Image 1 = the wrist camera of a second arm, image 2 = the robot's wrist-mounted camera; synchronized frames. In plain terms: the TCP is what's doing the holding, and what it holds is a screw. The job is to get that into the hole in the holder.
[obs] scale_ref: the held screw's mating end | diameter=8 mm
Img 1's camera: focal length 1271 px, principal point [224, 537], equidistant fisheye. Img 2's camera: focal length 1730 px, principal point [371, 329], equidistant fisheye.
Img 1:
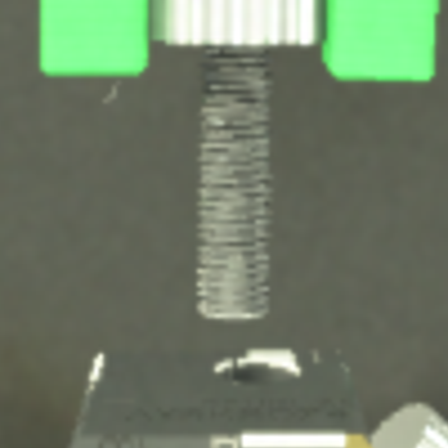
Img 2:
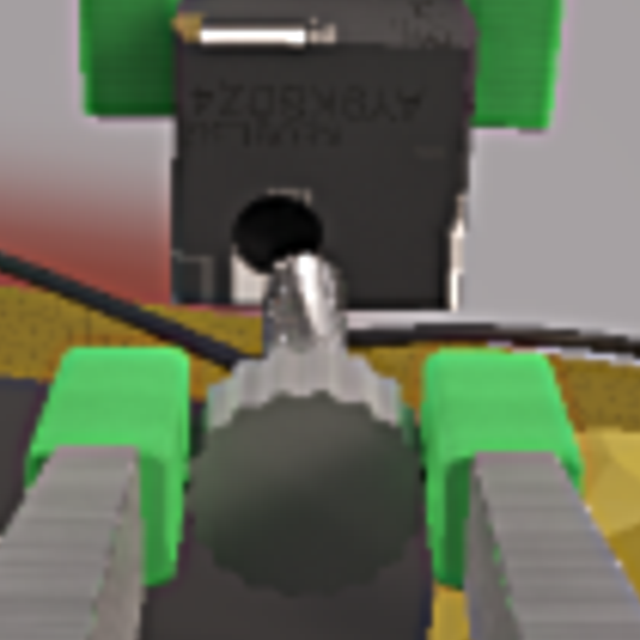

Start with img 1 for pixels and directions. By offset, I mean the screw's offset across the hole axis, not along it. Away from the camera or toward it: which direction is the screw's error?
Away from the camera.

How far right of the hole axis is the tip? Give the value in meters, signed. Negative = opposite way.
-0.003

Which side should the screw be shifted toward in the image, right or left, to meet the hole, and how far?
Right, 3 mm

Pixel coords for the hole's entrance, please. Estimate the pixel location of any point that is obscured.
[257, 369]

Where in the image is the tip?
[233, 311]

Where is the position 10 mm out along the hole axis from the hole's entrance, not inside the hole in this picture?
[257, 282]

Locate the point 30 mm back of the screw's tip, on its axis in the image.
[236, 43]

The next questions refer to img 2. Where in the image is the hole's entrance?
[277, 238]

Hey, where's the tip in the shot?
[303, 291]

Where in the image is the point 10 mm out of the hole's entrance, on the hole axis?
[278, 279]

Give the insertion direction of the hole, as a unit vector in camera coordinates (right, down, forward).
[-0.06, -0.43, 0.90]

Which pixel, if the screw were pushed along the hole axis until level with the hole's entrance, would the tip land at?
[302, 267]

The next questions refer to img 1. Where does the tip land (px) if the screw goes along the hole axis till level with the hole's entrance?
[233, 361]
